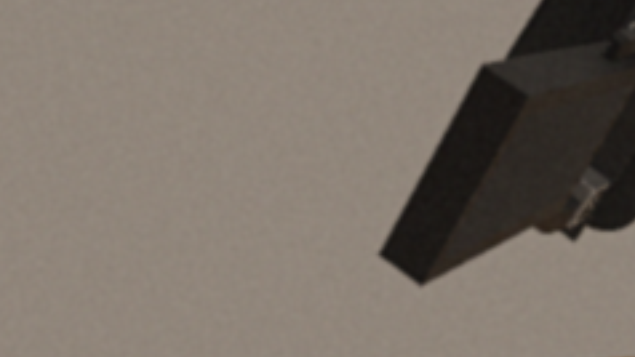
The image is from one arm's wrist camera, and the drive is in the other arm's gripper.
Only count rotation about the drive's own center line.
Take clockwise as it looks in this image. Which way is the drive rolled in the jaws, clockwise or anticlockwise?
anticlockwise

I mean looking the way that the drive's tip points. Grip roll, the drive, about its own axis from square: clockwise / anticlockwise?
clockwise

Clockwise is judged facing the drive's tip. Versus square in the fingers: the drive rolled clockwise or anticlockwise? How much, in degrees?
anticlockwise, 3°
